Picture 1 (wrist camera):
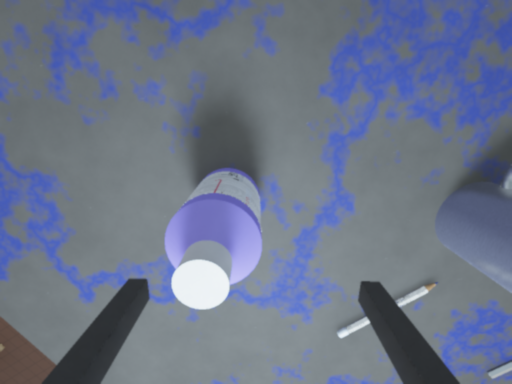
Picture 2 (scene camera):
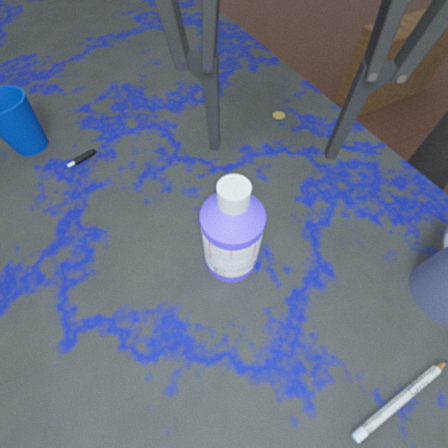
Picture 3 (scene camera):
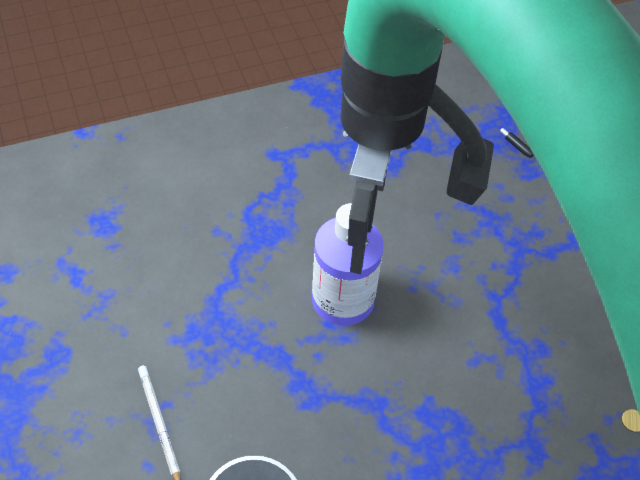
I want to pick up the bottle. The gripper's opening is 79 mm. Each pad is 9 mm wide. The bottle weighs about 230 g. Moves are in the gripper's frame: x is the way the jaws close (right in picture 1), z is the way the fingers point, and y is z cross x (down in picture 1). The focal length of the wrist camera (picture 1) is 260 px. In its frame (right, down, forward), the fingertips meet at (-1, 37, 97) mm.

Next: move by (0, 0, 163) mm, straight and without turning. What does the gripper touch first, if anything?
The bottle

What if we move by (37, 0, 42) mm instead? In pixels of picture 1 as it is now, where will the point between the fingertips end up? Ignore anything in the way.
(323, 239)

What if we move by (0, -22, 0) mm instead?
(254, 236)

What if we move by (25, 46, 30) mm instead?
(299, 327)

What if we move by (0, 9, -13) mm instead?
(253, 338)
